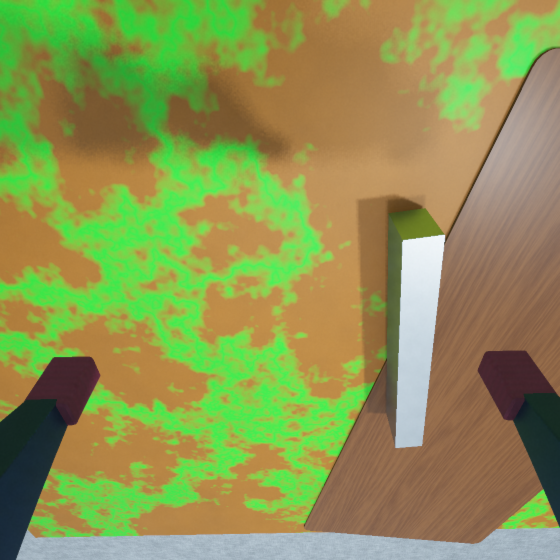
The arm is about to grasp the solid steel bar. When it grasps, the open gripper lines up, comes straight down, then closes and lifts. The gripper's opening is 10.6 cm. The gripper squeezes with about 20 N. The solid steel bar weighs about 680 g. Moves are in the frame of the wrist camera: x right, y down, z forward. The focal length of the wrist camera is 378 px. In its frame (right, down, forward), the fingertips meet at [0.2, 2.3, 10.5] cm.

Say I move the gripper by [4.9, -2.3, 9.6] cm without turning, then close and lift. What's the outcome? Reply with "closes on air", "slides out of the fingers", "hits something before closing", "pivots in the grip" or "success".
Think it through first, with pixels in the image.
Open fingertips: [276, 282] and [477, 279]
Their height above the table: 1.3 cm
Way in: clear.
The fingers overlap it by 1.5 cm from their tips.
Width at the pads: 2.0 cm
Once gripped, the pads press on it about 15° from head-on.
Weight: about 680 g
Center of mass: [407, 348], 5.0 cm horizontally from the middle of where it's gripped
That's more twist than the pads can resist.
Answer: pivots in the grip
